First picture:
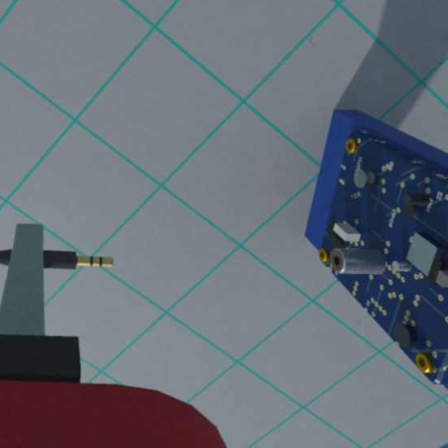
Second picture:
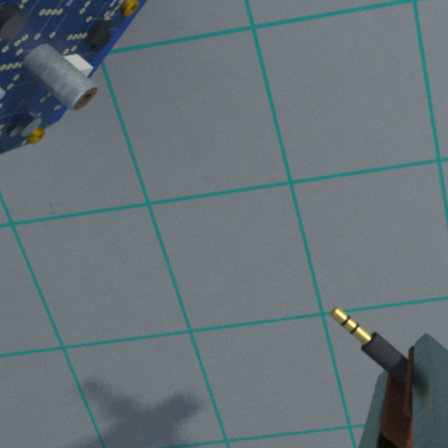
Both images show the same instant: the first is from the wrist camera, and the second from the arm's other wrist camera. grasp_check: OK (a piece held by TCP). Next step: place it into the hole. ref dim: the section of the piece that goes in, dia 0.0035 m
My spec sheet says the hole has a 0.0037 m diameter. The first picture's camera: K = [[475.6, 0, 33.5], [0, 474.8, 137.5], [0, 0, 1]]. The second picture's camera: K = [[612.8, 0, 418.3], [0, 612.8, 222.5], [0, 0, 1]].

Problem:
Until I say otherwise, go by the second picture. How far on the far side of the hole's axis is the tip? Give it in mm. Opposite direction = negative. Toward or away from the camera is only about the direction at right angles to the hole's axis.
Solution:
-3.6
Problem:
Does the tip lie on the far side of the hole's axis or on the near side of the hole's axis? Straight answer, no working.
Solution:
Near side
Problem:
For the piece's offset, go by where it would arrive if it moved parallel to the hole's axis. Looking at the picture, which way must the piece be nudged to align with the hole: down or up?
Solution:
Up
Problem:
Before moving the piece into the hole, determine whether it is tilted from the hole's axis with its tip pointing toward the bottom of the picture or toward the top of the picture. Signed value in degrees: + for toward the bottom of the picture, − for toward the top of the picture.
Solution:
-1
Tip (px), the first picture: (112, 262)
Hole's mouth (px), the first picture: (336, 260)
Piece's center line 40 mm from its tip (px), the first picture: (7, 257)
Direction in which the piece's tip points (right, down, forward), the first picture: [1.00, 0.04, -0.02]
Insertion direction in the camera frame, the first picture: [1.00, 0.02, -0.03]
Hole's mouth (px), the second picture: (85, 98)
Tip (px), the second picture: (332, 309)
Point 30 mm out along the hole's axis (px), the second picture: (179, 176)
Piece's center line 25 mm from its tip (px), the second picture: (396, 364)
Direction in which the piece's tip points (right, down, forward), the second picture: [-0.71, -0.67, -0.22]
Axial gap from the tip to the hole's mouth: 85.3 mm
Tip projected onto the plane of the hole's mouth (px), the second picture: (77, 100)
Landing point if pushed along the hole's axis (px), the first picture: (342, 267)
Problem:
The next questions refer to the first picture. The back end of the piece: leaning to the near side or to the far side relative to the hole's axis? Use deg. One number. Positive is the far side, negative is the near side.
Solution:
-1
